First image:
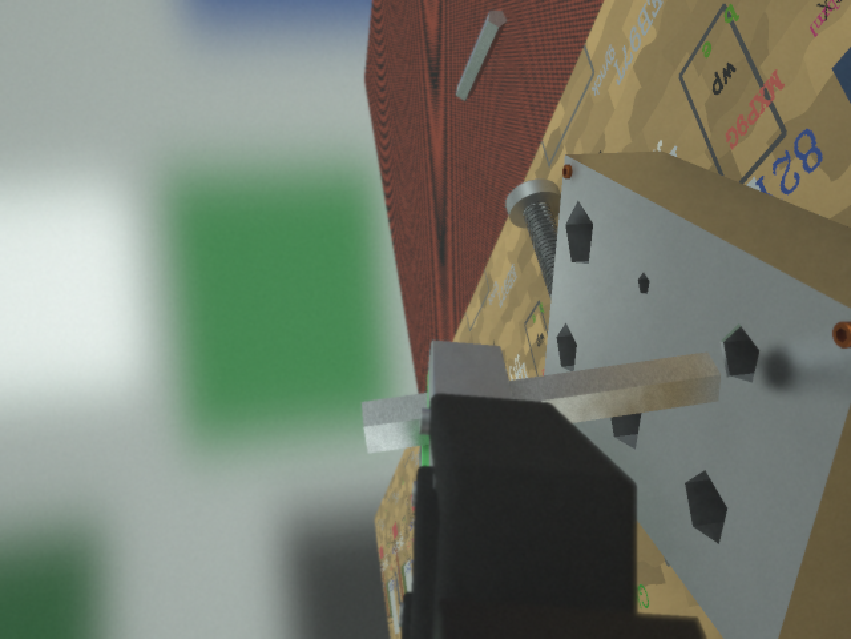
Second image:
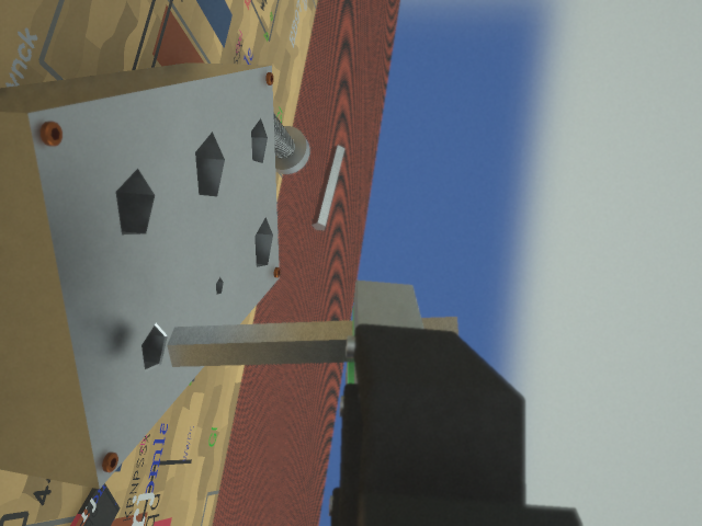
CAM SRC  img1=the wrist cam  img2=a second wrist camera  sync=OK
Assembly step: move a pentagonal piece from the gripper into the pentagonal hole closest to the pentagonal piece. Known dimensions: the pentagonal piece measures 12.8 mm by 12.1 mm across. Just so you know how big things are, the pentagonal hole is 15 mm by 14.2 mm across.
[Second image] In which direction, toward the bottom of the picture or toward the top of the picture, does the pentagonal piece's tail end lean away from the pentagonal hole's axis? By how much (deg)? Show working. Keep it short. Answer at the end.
Tip at x=176, y=347
50 mm back along its center line: x=328, y=342
If it were straight, that would be at x=325, y=368
The difference has a component of 25.8 px toward the top of the picture
At about 3.28 px/mm, that's 25.8 / 3.28 = 7.9 mm
Its tail end leans asin(7.9 / 50) = 9° that way, so its tip points toward the bottom of the picture
So: up, 9°
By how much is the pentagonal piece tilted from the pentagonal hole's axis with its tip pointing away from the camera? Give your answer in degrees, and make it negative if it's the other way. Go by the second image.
-2
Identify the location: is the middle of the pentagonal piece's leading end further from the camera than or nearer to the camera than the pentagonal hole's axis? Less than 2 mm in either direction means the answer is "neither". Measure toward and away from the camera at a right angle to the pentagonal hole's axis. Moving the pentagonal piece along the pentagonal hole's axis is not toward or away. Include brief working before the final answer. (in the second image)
The second image: tip at x=176, y=347, pentagonal hole at x=154, y=348
The first image: tip at x=709, y=377, pentagonal hole at x=739, y=355
Let g be the gap along the axis, d the offset away from the second image's camera, and s the offset downward in the second image
s ≈ -1.2 mm
In the second image it looks 6.5 mm out along the axis: 0.88 g + 0.48 d = 6.5
In the first image it looks 4.7 mm across the axis (down is positive): -0.91 d - 0.42 s = 4.7
Solving: g = 9.9 mm, d = -4.6 mm
So: nearer
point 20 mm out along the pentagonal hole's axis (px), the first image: x=670, y=363
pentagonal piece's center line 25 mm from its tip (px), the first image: x=615, y=391
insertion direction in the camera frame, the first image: [0.97, -0.08, 0.21]
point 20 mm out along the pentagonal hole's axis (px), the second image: x=210, y=355
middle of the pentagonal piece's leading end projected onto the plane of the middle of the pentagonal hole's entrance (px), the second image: x=148, y=343
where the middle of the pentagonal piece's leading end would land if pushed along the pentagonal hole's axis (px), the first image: x=743, y=373
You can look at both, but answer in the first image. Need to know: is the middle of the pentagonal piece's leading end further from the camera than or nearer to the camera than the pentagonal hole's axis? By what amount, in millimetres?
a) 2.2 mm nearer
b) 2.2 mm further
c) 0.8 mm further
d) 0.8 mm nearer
d
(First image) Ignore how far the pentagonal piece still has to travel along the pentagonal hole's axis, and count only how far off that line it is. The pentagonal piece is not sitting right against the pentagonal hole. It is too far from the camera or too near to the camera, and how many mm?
Too near to the camera, by 0.8 mm.
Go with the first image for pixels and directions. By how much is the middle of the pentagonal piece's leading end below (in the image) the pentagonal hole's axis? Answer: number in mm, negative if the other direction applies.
4.7
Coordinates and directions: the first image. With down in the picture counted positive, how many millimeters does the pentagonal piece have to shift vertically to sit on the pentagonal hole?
-4.7 mm
